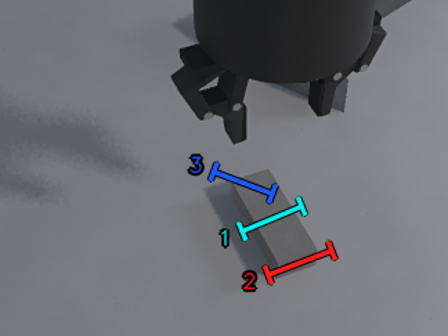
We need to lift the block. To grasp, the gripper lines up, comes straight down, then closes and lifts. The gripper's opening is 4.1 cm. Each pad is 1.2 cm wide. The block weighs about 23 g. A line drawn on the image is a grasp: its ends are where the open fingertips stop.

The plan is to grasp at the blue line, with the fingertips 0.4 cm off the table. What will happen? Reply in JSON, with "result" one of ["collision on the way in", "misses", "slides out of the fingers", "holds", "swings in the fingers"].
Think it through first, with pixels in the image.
Open fingertips: (213, 171) and (272, 193)
Way in: a finger hits the block at (269, 188).
Answer: {"result": "collision on the way in"}
